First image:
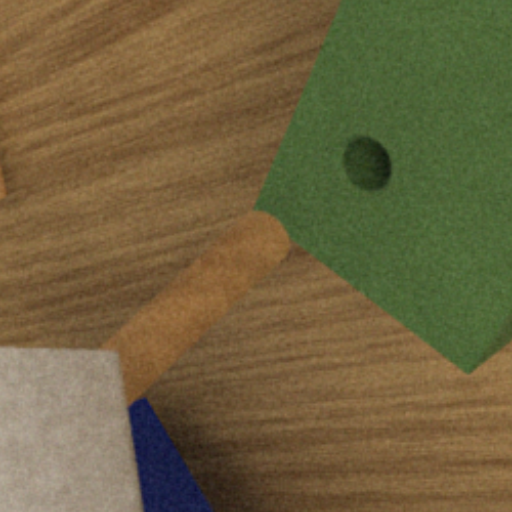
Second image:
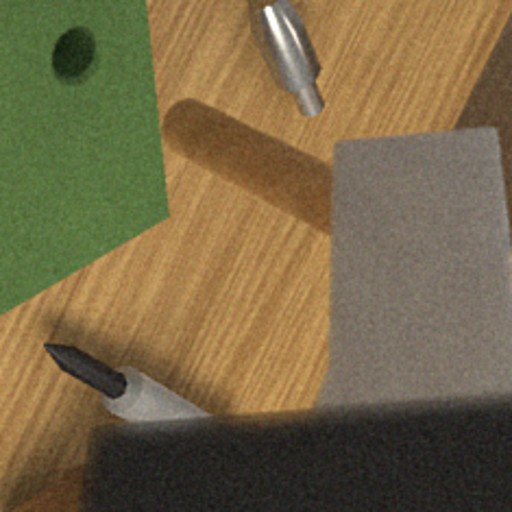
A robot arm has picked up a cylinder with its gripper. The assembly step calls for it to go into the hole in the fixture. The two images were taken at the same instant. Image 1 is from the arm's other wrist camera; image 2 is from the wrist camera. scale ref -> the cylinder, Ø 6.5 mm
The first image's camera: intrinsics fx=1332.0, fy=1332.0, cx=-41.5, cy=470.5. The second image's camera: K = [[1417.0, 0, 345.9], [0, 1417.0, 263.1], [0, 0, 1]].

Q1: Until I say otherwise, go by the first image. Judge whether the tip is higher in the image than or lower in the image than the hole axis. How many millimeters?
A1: Lower, 0.9 mm
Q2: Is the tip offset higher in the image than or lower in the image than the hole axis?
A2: Lower
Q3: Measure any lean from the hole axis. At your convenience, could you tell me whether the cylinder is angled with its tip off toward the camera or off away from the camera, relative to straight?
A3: Toward
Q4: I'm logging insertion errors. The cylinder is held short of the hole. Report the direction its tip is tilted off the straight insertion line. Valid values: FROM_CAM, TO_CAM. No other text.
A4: TO_CAM
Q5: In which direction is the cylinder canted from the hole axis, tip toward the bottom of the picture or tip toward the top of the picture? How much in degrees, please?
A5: Up, 9 deg
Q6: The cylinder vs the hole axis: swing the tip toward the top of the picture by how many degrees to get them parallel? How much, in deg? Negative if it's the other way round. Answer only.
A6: -9
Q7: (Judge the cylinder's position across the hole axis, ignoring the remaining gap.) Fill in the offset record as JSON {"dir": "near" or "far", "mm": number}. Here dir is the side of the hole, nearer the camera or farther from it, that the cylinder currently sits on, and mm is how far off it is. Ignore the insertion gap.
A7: {"dir": "near", "mm": 1.0}
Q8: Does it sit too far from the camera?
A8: No.
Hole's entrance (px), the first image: x=363, y=166
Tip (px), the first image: x=264, y=235
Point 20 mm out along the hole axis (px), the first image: x=260, y=229
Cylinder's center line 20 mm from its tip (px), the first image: x=156, y=337
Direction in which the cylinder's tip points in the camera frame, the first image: [0.67, -0.61, 0.41]
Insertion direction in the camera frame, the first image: [0.73, -0.47, 0.50]
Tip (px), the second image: x=185, y=126
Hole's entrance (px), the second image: x=77, y=54
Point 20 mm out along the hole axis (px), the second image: x=187, y=115
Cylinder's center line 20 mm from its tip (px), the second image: x=294, y=181
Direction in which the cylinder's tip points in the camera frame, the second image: [-0.64, -0.36, 0.68]
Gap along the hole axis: 21.0 mm
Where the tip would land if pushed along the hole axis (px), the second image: x=70, y=61
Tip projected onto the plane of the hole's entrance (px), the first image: x=373, y=169
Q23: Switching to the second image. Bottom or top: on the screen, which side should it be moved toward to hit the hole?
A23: top
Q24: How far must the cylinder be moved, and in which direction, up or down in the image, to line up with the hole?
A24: 1.2 mm up
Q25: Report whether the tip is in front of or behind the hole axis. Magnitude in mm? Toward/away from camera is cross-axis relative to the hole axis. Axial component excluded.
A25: In front, 0.5 mm
